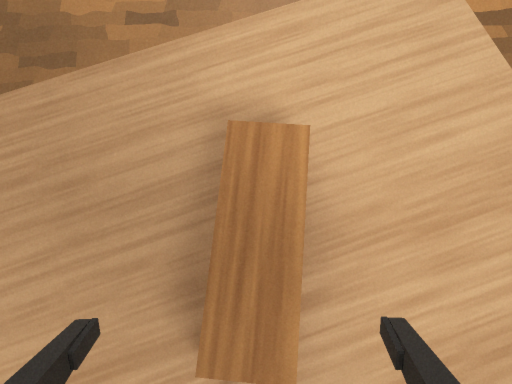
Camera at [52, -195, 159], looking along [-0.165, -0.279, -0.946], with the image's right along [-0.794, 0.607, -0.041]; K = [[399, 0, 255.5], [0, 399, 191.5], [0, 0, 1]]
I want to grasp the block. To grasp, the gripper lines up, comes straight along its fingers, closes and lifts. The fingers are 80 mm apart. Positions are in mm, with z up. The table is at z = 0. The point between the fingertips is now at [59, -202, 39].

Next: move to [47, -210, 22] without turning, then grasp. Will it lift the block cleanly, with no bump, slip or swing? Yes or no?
Yes

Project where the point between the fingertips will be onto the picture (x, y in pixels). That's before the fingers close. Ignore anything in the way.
[257, 282]

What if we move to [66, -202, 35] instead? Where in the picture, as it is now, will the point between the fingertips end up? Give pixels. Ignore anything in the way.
[219, 341]
